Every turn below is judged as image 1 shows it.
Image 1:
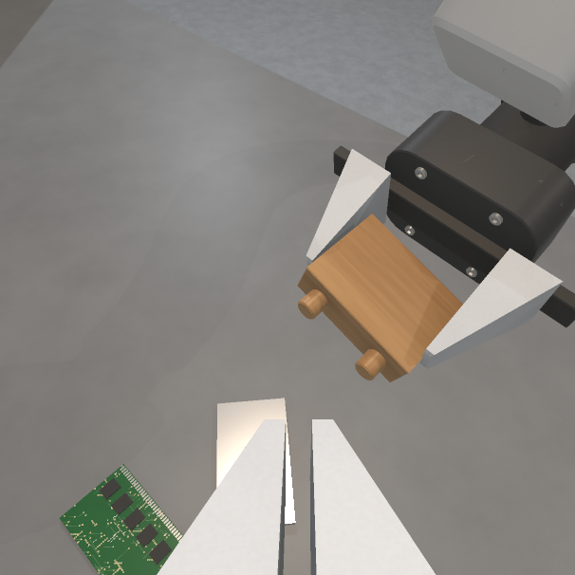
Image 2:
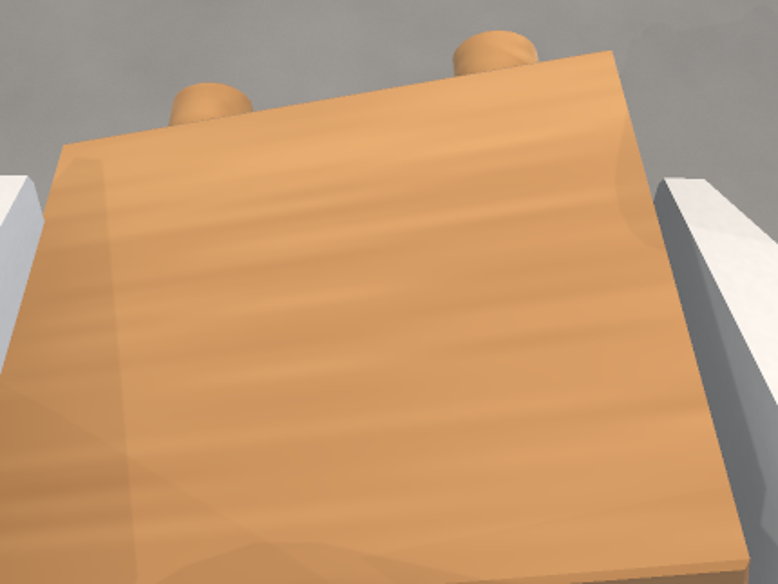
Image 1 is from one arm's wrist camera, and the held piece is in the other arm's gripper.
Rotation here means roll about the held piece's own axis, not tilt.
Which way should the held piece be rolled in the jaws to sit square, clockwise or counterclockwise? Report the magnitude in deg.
Counterclockwise, 16°
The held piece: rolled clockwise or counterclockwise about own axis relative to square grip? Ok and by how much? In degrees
Clockwise, 16°
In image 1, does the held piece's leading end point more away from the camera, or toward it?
Toward
